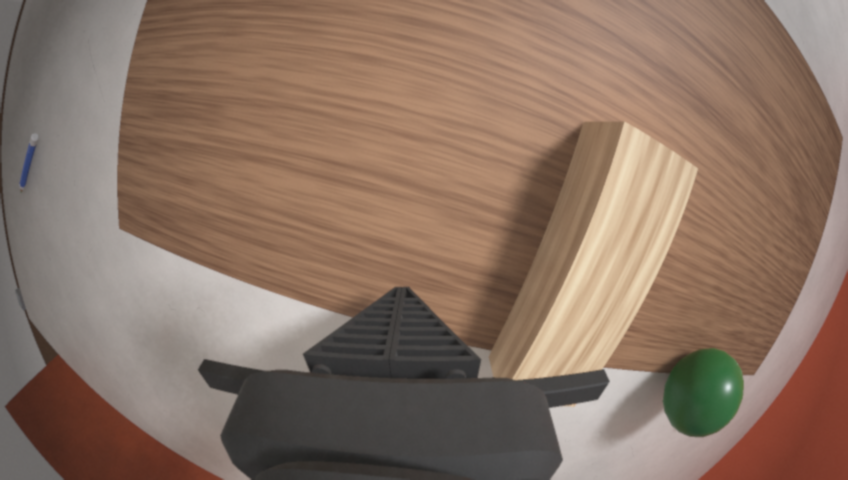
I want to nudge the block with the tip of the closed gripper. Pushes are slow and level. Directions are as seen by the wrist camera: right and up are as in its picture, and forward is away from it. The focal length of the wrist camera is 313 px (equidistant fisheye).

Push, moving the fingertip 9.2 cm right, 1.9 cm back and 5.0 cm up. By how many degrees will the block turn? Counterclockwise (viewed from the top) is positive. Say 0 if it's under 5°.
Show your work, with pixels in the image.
The push goes from [402, 296] to [631, 172].
In the image, it goes mostly right.
The center of mass is at [589, 278]. Projected to the push's height, it's at [592, 281].
The push's line passes above the center of mass.
Pushing right, above the center of mass, turns it clockwise.
Answer: -23
